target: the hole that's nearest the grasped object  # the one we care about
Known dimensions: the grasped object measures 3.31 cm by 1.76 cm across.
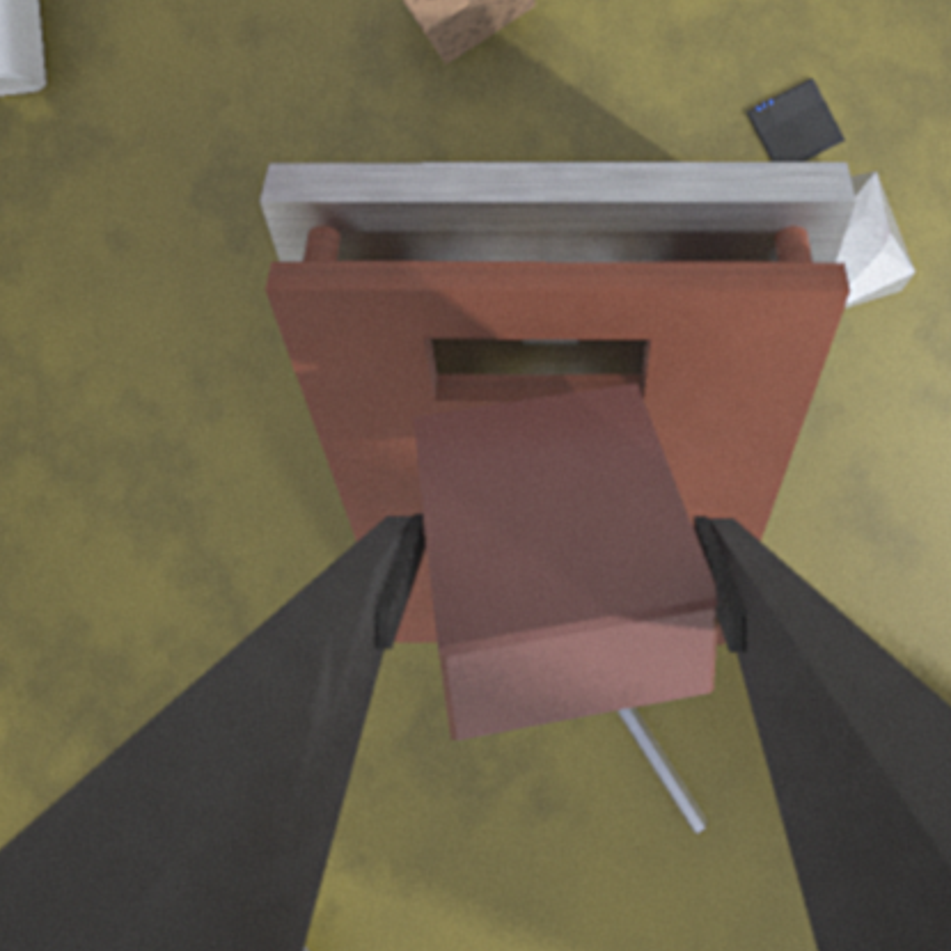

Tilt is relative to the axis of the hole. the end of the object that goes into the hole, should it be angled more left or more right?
right
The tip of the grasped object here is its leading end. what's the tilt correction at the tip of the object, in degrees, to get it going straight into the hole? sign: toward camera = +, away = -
+19°
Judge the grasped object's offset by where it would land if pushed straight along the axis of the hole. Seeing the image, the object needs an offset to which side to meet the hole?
The right
